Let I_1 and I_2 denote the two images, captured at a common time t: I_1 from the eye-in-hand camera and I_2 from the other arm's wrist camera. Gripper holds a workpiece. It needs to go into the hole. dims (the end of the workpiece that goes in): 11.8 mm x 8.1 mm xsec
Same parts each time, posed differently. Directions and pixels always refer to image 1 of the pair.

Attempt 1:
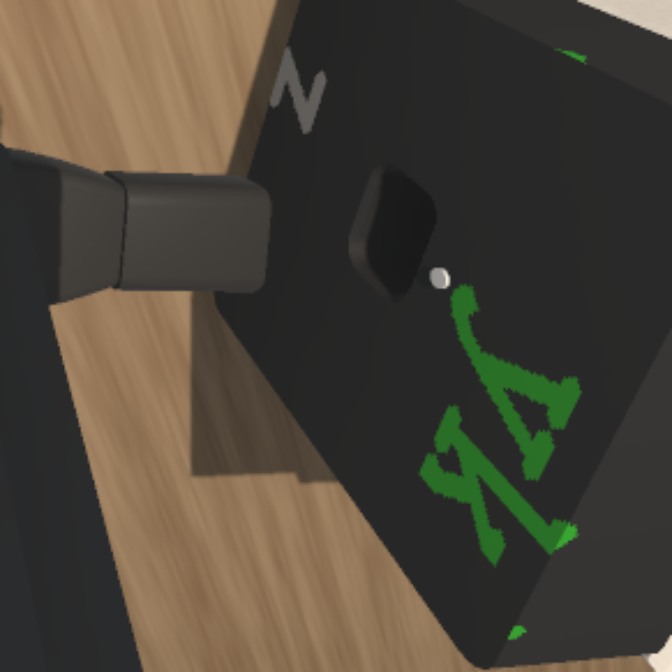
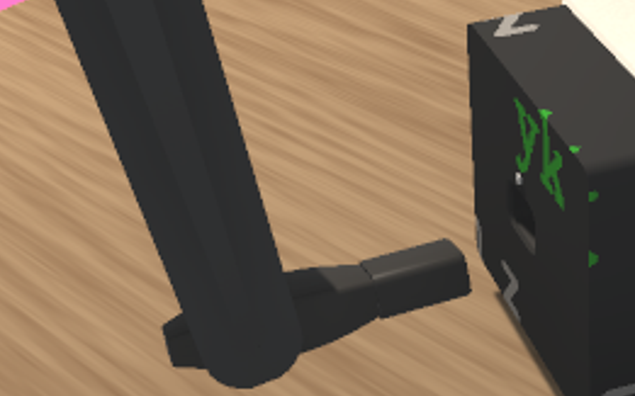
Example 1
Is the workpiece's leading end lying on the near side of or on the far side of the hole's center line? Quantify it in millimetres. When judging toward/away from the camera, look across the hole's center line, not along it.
far side, 6.0 mm

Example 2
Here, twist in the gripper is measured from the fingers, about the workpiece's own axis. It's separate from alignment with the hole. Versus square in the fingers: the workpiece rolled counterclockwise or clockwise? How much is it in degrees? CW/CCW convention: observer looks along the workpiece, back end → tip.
counterclockwise, 17.4 deg

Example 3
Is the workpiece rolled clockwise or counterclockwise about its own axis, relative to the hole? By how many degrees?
counterclockwise, 17.4 deg

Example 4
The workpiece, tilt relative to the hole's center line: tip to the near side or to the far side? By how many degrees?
near side, 2.1 deg
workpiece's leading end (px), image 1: (249, 232)
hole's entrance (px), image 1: (389, 231)
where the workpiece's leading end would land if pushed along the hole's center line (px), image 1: (352, 234)

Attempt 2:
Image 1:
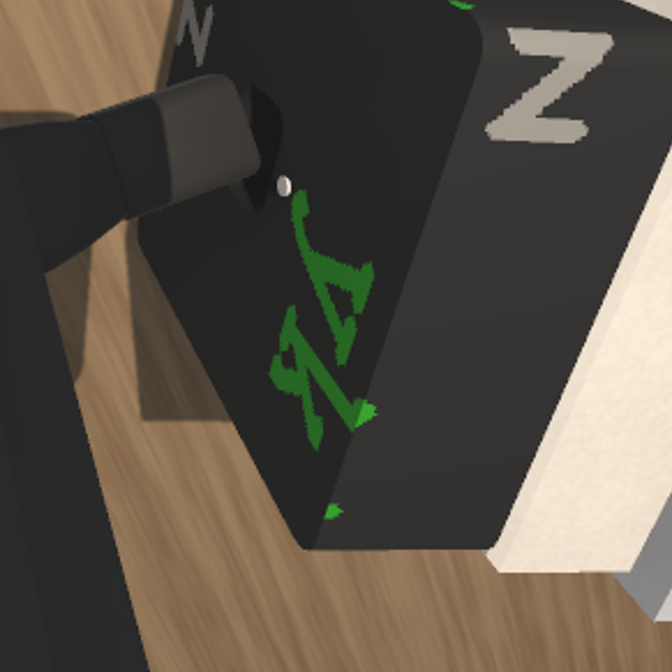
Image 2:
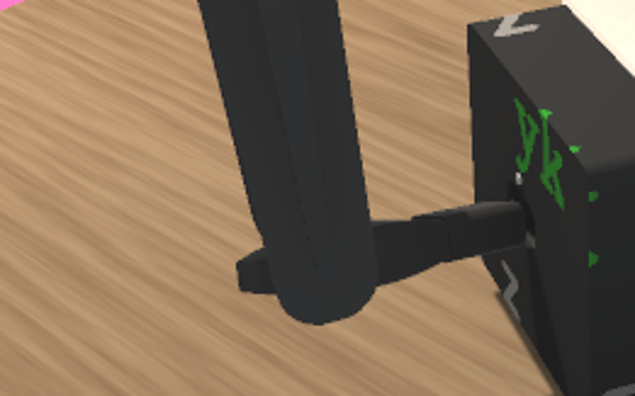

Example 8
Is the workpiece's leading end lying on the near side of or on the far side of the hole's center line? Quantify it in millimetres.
far side, 1.1 mm

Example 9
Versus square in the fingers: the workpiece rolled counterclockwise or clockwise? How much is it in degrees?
counterclockwise, 31.3 deg

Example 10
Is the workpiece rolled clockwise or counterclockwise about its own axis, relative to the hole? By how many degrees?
counterclockwise, 28.8 deg

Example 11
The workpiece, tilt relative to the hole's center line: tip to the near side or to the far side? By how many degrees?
far side, 4.3 deg
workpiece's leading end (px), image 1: (229, 122)
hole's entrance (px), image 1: (252, 148)
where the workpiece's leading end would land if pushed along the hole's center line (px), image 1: (247, 123)

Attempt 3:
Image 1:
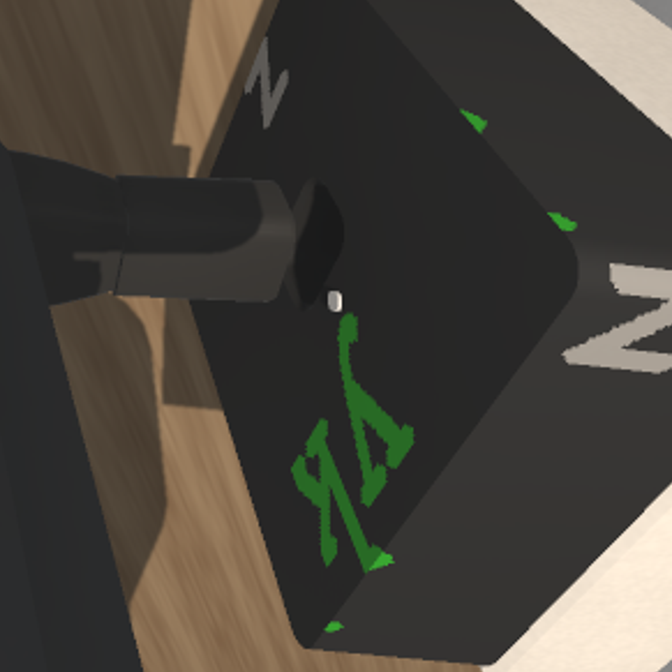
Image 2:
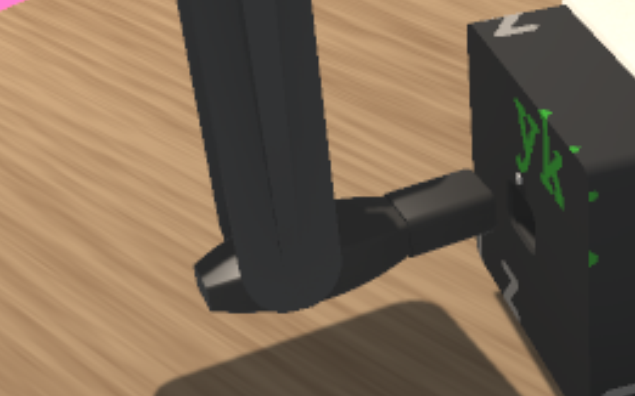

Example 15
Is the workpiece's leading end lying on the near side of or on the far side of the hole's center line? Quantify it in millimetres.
near side, 4.5 mm

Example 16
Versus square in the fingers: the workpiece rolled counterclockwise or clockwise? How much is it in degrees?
clockwise, 11.6 deg

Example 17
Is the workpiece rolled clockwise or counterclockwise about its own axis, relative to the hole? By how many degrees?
clockwise, 1.0 deg

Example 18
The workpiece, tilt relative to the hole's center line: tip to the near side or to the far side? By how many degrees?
near side, 5.2 deg
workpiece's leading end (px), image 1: (273, 241)
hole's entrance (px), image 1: (308, 243)
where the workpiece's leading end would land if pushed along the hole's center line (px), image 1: (330, 247)
